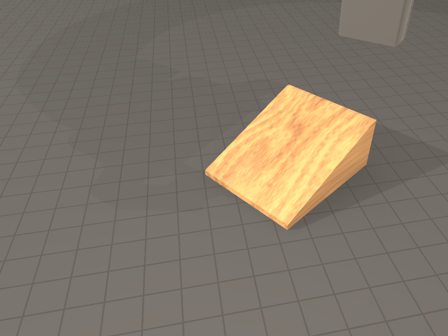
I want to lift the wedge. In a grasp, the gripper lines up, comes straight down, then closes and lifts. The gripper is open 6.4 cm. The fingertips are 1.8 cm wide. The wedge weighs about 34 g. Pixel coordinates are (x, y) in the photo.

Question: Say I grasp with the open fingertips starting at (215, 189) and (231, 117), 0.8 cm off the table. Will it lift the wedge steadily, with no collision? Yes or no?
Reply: No
